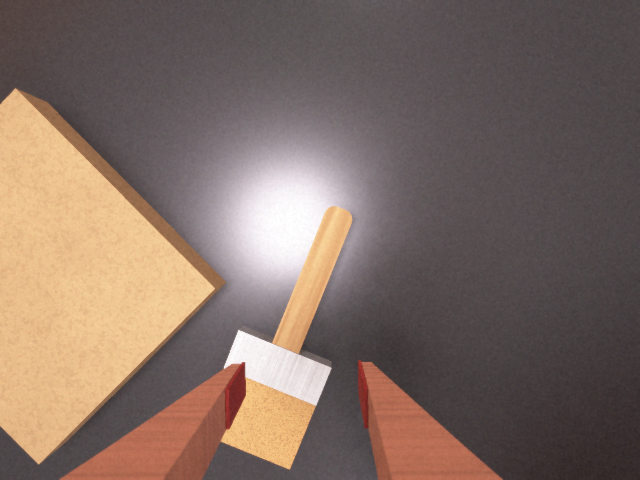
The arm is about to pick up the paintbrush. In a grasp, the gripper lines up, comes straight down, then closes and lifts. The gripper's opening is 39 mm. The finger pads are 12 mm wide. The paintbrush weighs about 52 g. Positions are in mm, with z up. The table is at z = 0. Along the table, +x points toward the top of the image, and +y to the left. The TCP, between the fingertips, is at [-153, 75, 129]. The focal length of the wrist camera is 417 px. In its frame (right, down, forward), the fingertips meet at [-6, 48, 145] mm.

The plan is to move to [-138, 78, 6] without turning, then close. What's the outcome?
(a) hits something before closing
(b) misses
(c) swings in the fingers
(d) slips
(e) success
e

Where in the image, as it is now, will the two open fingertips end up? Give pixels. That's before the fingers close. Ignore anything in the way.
[278, 286] and [339, 285]

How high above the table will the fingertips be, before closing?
6 mm

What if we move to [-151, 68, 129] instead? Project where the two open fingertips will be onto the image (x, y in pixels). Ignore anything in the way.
[265, 371] and [378, 370]

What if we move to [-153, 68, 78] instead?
[282, 338] and [365, 337]
